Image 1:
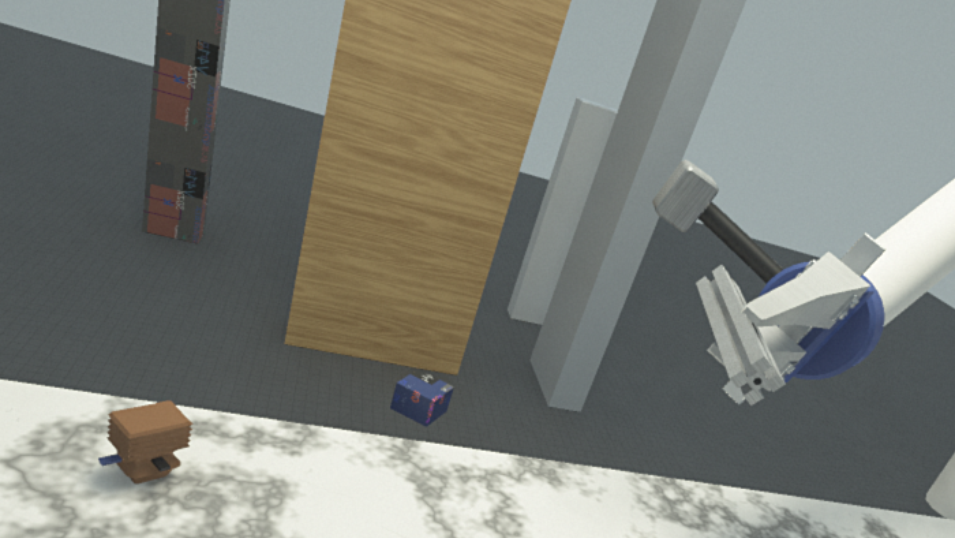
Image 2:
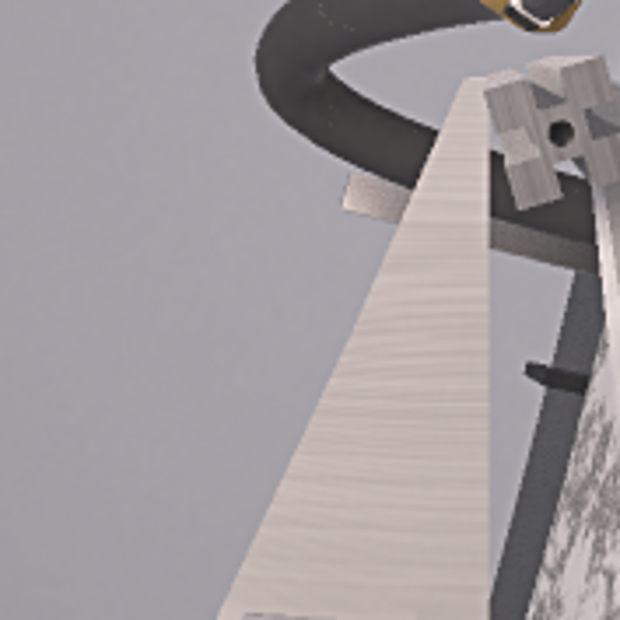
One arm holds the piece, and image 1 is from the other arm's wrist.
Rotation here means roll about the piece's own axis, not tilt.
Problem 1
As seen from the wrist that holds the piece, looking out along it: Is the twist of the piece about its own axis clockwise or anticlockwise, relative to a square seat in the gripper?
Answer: anticlockwise

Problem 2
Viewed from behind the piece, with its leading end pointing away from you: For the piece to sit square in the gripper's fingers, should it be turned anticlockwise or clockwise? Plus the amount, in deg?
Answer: clockwise, 17°

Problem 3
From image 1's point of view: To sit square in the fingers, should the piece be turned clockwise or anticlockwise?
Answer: anticlockwise
